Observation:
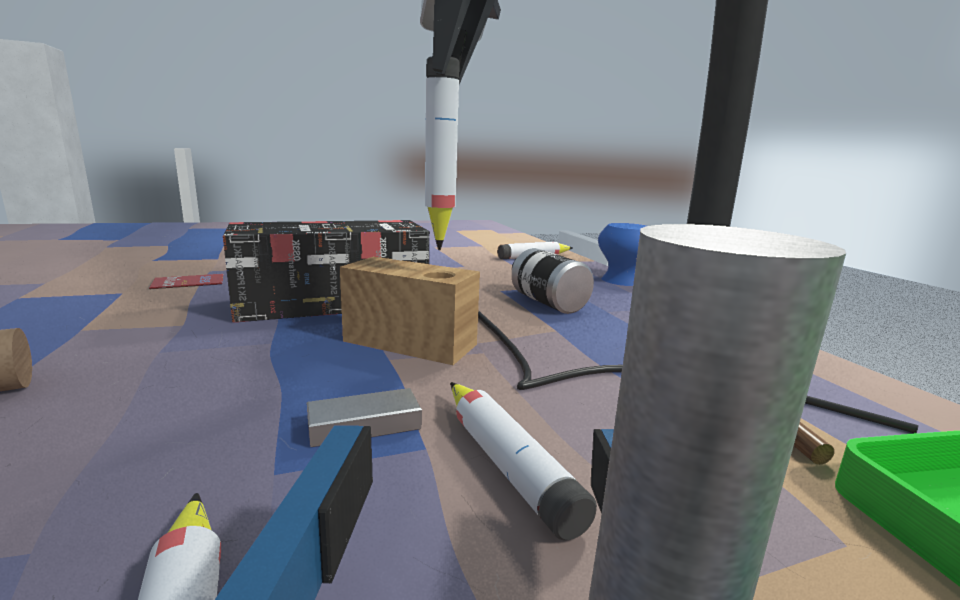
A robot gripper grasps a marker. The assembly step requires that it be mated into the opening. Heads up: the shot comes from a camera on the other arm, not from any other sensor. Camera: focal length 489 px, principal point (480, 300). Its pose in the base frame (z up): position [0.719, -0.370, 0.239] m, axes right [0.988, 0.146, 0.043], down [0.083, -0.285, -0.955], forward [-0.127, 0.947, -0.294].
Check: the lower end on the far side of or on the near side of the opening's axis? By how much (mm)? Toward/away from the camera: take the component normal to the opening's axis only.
0 mm

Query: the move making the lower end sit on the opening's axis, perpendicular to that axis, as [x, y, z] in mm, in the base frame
[-0.1, 0.0, 0.0]

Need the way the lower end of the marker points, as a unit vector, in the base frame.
[0.00, 0.00, -1.00]

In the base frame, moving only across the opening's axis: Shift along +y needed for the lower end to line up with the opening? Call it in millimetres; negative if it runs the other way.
0

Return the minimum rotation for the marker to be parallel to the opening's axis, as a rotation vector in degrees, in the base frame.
[0, 0, 0]

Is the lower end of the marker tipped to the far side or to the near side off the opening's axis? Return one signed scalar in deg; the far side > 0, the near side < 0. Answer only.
0

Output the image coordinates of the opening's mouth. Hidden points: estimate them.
(438, 274)

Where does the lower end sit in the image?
(439, 250)

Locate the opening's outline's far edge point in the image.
(438, 270)

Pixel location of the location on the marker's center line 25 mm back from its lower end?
(440, 201)

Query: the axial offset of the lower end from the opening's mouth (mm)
13

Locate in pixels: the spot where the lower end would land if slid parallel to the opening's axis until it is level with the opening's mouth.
(438, 274)
